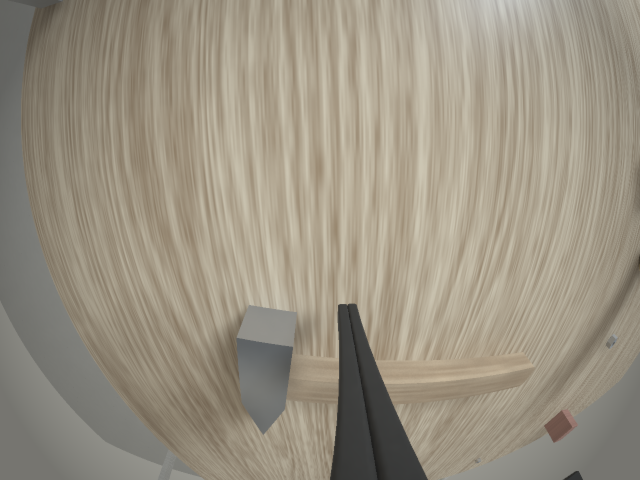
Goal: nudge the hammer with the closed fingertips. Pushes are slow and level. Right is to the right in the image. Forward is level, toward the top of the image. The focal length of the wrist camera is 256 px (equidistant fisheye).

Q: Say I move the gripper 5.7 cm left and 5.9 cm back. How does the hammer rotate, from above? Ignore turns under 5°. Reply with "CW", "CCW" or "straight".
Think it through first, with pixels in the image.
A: The push goes from [346, 310] to [231, 392].
In the image, it goes mostly left.
The center of mass is at [287, 377]. Projected to the push's height, it's at [287, 383].
The push's line passes above the center of mass.
Pushing left, above the center of mass, turns it counterclockwise.
Answer: CCW
